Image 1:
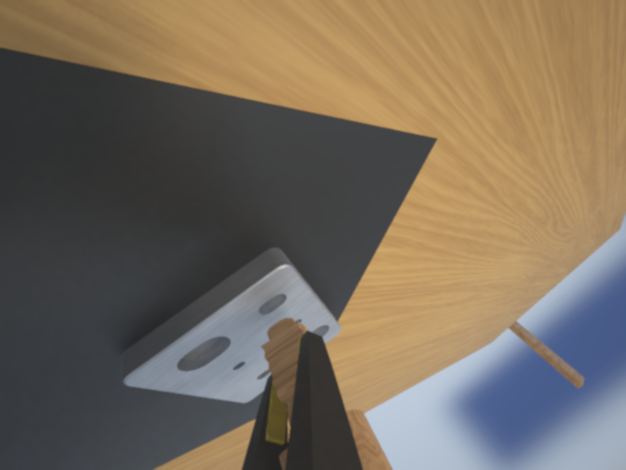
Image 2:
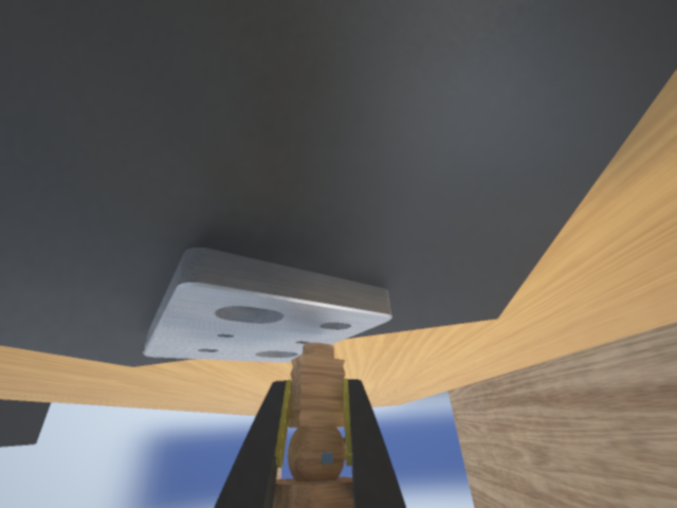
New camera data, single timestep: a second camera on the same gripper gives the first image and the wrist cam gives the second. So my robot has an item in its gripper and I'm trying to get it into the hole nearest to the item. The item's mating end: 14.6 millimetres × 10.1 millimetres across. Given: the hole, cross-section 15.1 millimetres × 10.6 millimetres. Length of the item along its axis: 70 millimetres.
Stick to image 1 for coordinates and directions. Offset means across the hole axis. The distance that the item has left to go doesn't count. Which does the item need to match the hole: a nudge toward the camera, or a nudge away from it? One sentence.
It needs a nudge toward the camera.

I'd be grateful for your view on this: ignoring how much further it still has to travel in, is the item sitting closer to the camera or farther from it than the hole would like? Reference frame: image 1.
farther

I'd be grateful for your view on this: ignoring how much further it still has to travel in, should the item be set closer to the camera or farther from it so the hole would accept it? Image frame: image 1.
closer

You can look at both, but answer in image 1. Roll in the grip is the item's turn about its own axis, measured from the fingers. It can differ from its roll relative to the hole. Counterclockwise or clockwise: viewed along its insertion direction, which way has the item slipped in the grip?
It has slipped clockwise in the grip.

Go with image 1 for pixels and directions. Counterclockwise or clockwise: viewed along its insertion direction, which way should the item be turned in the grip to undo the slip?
It should be turned counterclockwise in the grip.

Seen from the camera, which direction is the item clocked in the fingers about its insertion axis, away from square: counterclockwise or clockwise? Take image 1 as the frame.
clockwise

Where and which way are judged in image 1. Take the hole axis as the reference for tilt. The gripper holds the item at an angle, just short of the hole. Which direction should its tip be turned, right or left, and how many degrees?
Left, 4.9 degrees
